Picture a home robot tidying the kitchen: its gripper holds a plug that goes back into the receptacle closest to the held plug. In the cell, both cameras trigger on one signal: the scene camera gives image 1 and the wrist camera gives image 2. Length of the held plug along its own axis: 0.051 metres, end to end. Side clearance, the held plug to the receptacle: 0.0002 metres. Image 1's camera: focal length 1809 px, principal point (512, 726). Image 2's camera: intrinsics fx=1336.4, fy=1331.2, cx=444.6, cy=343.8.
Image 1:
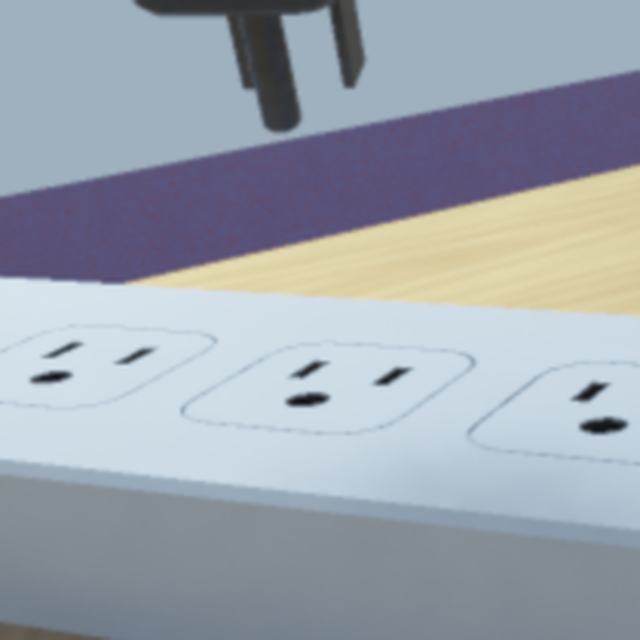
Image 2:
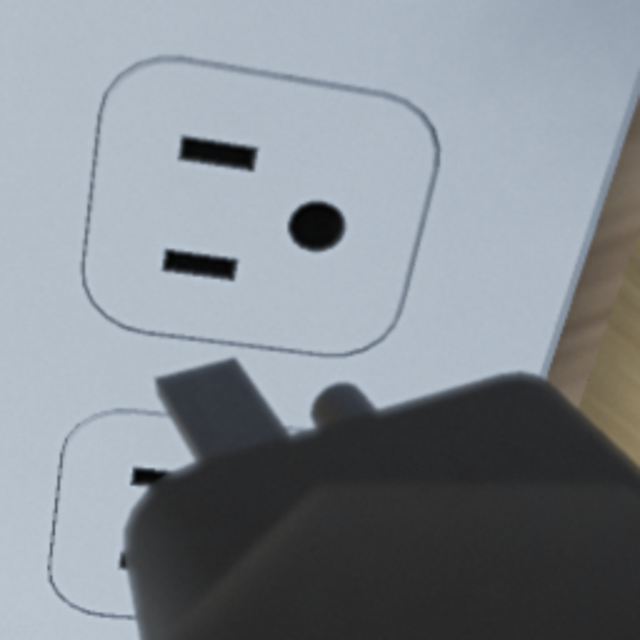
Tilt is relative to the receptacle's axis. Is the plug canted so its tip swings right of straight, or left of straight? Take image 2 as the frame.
Left
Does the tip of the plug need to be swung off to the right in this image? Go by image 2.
Yes.
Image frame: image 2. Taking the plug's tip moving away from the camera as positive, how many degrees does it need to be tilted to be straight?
-3°
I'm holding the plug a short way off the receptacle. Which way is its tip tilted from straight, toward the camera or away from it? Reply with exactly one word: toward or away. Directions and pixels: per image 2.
away
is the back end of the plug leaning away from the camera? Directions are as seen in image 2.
no
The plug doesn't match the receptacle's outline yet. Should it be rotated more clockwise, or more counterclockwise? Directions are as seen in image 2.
It should be rotated more clockwise.
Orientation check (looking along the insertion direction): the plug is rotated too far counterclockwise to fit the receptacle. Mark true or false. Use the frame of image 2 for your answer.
True
